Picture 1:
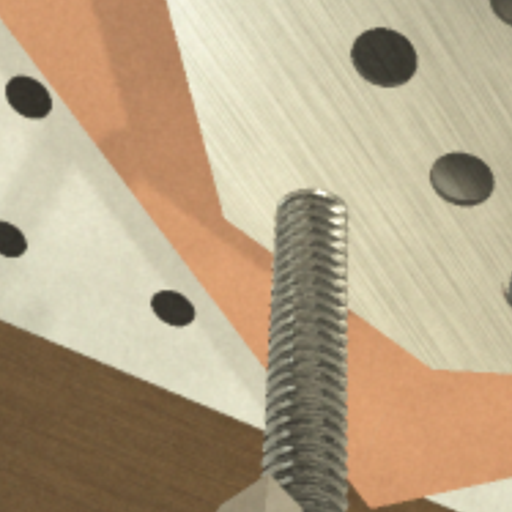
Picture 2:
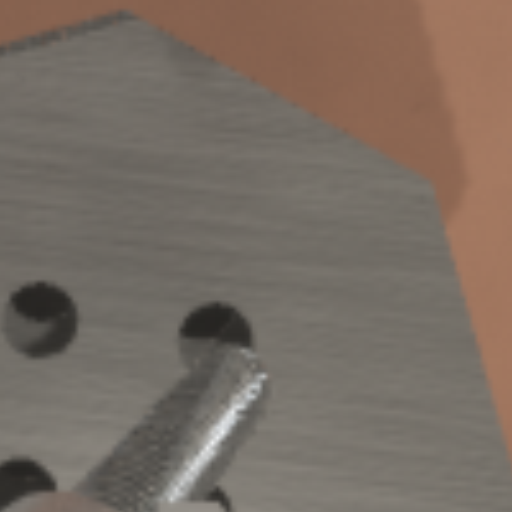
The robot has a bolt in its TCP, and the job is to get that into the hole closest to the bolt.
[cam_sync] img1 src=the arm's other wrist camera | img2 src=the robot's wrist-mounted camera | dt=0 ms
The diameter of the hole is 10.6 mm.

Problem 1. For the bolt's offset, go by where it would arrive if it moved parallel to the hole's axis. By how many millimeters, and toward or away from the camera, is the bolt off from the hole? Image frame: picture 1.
3.9 mm away from the camera.

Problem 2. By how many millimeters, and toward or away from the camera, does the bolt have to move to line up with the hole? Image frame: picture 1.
3.9 mm toward the camera.

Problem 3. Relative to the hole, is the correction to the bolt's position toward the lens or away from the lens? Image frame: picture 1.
Toward the lens

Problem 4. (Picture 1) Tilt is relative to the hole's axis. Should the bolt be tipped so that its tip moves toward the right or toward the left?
Its tip should move toward the right.

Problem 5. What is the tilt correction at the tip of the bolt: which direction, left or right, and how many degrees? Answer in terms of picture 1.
Right, 18°

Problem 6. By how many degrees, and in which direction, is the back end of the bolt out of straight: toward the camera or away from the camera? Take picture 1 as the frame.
9°, away from the camera

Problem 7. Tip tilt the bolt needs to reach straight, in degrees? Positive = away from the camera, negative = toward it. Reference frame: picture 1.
+9°

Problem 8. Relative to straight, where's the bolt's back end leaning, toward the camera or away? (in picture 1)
It's leaning away from the camera.
